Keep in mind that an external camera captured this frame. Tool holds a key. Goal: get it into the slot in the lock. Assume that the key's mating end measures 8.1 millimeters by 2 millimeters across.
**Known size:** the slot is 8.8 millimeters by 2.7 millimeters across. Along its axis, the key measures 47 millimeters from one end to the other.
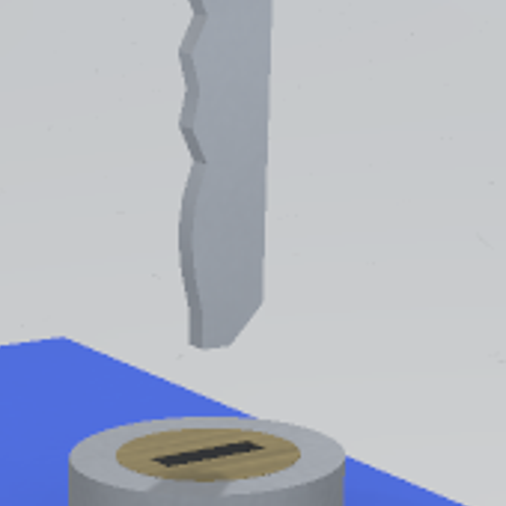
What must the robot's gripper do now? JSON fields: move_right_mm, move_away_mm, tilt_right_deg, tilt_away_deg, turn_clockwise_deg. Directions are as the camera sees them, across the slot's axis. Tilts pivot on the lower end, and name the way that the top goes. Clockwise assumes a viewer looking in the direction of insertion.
{"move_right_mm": 0.1, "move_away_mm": -0.3, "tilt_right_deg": 0, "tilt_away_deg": 0, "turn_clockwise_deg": 0}
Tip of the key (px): (209, 345)
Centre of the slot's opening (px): (208, 454)
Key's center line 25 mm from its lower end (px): (219, 22)
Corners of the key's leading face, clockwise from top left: (189, 344), (216, 340), (230, 345), (202, 350)
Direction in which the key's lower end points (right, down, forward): [-0.04, 1.00, 0.07]
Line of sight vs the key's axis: 76°
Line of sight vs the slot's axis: 74°
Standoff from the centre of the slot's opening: 8.5 mm
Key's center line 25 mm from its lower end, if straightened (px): (218, 23)
